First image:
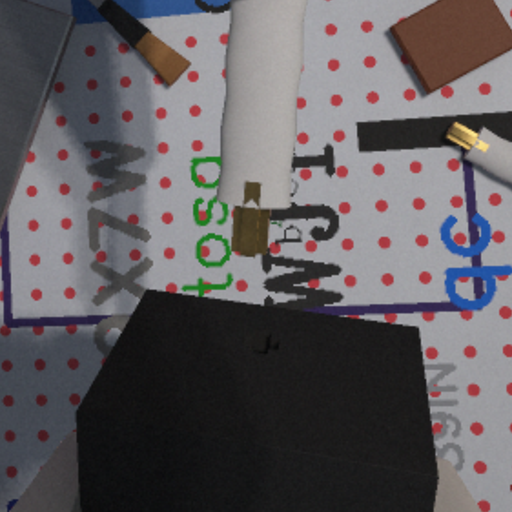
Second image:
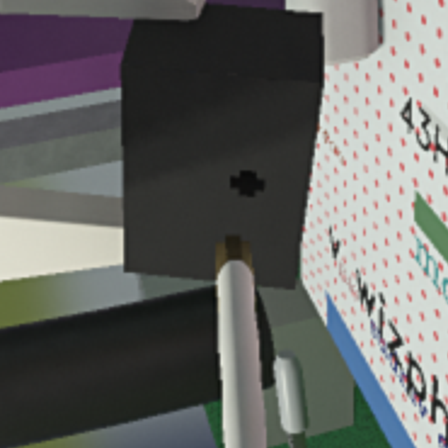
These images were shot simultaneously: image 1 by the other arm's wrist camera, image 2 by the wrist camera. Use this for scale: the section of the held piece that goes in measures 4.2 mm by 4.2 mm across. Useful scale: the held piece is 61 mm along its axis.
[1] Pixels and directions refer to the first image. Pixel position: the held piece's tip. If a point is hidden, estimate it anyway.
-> (249, 250)

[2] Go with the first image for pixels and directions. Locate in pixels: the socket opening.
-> (260, 341)

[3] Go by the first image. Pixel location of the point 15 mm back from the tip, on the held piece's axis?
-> (258, 126)

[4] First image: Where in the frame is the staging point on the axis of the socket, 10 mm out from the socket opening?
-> (264, 271)

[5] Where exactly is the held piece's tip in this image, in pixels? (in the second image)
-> (232, 246)

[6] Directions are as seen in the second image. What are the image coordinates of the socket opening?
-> (247, 183)

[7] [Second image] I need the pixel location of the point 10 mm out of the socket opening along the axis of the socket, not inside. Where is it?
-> (242, 239)

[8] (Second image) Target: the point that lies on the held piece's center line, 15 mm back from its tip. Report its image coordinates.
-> (239, 353)

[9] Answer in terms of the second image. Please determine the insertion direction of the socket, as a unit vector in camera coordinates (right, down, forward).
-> [0.10, -0.56, 0.82]

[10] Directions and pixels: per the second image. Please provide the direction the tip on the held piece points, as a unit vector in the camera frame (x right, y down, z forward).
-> [-0.02, -0.58, 0.82]

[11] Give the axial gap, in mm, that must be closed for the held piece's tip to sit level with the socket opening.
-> 13.2 mm

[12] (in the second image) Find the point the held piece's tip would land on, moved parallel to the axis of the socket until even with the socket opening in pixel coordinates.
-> (239, 172)

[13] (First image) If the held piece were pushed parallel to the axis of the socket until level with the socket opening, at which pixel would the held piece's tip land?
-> (244, 344)

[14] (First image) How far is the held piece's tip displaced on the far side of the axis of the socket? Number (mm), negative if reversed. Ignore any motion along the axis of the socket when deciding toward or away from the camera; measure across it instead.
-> -0.9

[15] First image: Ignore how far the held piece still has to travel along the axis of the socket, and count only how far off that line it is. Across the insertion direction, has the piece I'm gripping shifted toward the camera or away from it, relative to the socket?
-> It has shifted toward the camera.

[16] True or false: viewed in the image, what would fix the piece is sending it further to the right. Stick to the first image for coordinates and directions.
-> True

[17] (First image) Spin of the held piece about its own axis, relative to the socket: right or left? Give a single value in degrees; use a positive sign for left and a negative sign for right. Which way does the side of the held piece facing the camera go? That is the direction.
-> -3

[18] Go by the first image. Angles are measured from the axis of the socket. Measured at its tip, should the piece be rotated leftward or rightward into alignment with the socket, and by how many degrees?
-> Rightward, 2°

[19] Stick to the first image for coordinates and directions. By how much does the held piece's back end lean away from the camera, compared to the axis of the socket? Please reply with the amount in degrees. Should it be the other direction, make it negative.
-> 7

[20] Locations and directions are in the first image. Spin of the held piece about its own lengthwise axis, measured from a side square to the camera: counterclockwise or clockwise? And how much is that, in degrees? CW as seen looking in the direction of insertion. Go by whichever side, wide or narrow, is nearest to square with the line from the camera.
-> 4° clockwise

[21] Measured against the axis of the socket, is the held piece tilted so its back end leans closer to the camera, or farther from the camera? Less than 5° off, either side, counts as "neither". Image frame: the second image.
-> neither

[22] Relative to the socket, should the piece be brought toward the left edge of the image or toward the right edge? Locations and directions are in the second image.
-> It should be brought toward the right edge.
